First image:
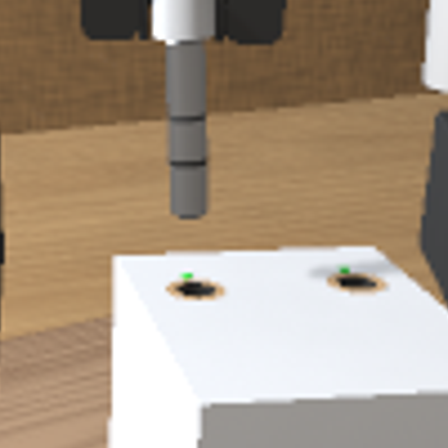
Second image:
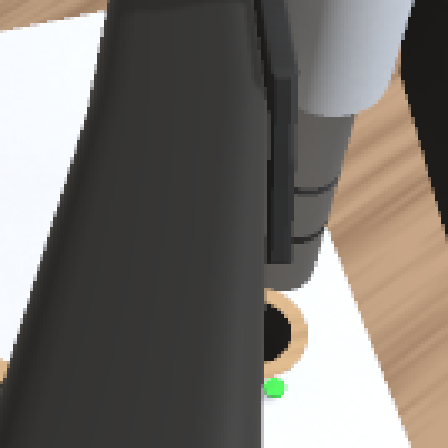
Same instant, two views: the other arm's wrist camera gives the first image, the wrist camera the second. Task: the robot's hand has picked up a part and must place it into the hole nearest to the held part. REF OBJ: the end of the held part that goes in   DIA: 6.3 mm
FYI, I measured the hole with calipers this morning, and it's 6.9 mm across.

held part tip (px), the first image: (190, 215)
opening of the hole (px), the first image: (196, 289)
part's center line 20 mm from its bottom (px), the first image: (186, 97)
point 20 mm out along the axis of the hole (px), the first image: (201, 175)
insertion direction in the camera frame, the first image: [-0.01, 0.95, 0.31]
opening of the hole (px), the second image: (255, 332)
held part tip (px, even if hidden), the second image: (278, 265)
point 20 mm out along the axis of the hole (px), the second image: (264, 220)
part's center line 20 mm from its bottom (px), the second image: (308, 139)
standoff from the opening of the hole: 13.0 mm
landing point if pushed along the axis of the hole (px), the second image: (271, 335)
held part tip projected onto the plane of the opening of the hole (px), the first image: (186, 288)
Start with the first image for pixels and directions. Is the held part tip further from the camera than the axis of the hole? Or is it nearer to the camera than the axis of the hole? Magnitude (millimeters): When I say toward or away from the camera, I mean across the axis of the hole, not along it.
further, 0.4 mm
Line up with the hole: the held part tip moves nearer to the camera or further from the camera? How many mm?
nearer, 0.4 mm
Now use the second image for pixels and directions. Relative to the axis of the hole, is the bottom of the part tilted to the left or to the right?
left
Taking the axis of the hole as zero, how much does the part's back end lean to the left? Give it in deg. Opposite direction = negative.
-4
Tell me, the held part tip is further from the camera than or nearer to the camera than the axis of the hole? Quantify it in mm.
nearer, 0.2 mm
